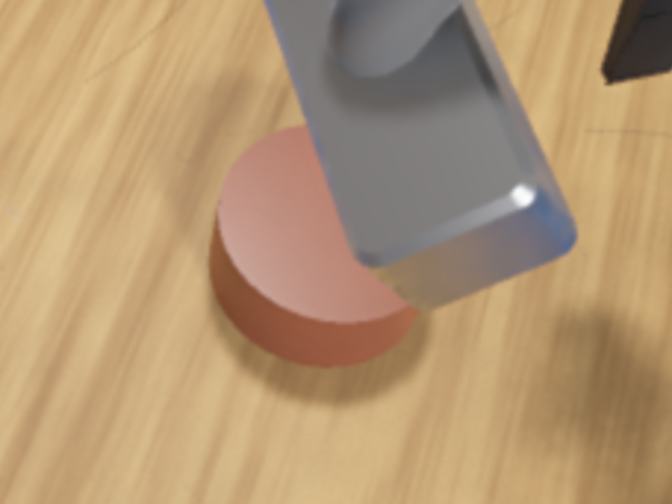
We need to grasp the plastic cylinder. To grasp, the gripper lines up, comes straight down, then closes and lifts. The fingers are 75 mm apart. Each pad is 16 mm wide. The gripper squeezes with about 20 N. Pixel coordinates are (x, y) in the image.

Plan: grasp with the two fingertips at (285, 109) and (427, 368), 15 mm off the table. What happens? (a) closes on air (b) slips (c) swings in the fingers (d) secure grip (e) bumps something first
d
